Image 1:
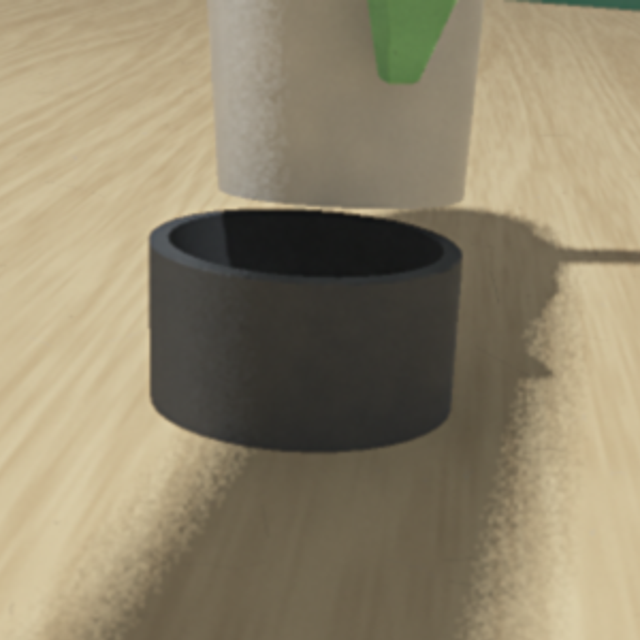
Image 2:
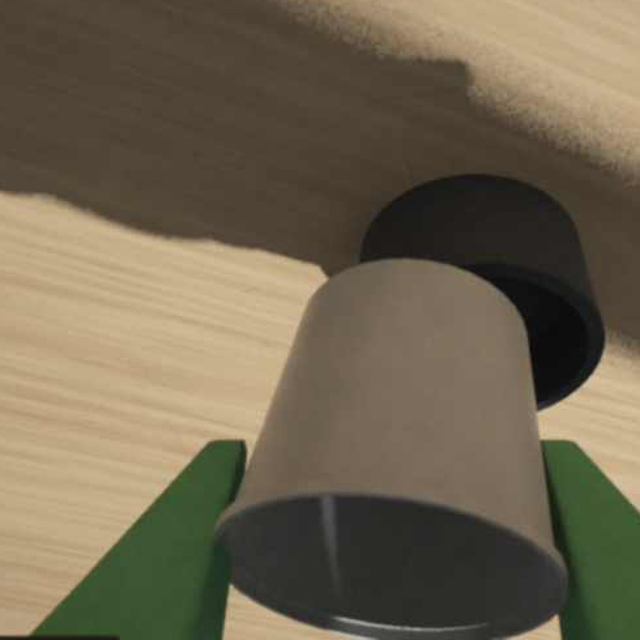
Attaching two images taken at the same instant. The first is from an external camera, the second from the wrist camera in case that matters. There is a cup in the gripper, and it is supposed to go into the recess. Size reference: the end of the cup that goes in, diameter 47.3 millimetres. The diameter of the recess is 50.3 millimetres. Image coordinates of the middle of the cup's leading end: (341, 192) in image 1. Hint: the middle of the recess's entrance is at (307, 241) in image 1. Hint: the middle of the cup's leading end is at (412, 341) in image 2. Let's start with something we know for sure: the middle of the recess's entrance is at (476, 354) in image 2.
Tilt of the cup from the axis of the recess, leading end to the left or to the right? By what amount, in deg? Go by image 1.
1° right
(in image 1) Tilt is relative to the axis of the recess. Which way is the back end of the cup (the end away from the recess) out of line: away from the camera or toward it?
Away from the camera
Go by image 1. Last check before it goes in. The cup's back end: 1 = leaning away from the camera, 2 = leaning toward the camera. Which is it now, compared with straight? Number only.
1
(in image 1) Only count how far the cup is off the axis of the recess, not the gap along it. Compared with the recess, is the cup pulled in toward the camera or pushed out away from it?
Pushed out
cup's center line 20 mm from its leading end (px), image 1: (344, 84)
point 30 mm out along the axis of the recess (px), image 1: (313, 71)
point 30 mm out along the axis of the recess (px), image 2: (486, 476)
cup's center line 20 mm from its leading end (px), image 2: (403, 423)
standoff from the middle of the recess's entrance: 0.6 cm
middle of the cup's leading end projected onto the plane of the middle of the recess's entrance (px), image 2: (412, 320)
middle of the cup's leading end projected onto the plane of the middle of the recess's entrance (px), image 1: (340, 222)
